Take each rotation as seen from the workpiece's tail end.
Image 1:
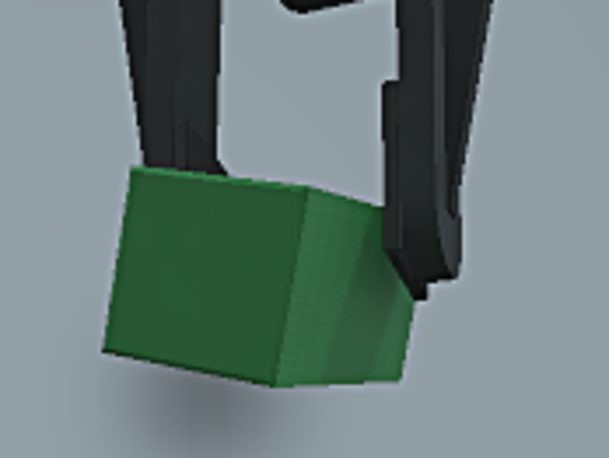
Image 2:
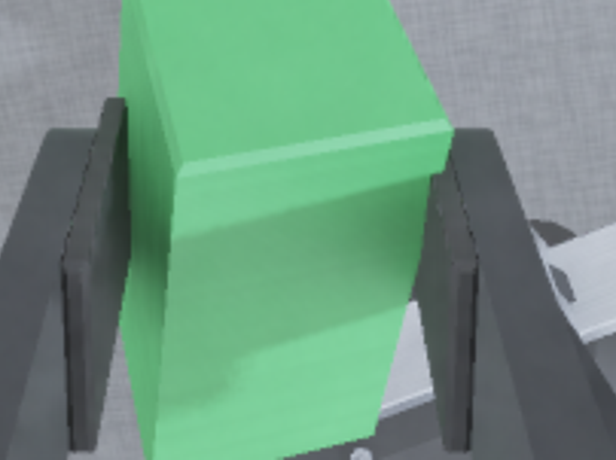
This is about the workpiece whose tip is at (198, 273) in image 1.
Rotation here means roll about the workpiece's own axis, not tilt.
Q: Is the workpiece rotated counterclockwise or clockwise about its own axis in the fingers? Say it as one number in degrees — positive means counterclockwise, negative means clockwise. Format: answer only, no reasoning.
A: 16.0
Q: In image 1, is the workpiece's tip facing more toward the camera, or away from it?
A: Toward
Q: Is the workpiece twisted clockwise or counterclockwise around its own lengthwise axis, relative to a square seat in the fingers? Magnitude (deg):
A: 16.0 deg counterclockwise
